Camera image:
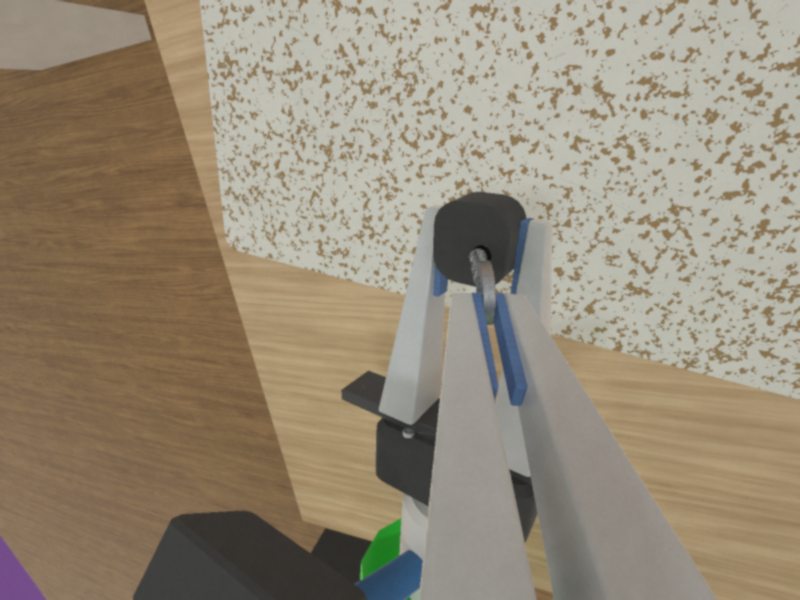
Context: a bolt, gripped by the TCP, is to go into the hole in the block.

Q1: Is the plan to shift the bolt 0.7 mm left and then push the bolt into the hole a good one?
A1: Not yet. That move goes the wrong way. Tilt the bolt's rear end 30.3° left and 14.3° up in the image, pivoting on its tip. Move the bolt 0.7 mm right. Then slide it straight in.
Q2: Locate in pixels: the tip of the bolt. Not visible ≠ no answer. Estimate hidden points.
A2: (477, 255)
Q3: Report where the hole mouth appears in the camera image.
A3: (481, 255)
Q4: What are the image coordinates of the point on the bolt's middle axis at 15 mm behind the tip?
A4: (483, 286)
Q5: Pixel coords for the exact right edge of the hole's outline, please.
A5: (491, 256)
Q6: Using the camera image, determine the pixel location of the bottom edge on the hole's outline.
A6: (480, 264)
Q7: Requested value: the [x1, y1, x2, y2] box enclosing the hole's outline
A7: [472, 245, 491, 264]
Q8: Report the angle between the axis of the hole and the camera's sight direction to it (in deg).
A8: 28.8
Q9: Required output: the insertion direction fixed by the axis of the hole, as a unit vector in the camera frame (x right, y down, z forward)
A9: [0.54, -0.38, 0.75]
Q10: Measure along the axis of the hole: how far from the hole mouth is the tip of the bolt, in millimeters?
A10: 1.4 mm
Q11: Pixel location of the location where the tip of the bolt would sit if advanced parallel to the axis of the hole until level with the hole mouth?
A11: (479, 254)
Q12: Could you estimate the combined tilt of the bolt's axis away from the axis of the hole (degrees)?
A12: 34.2
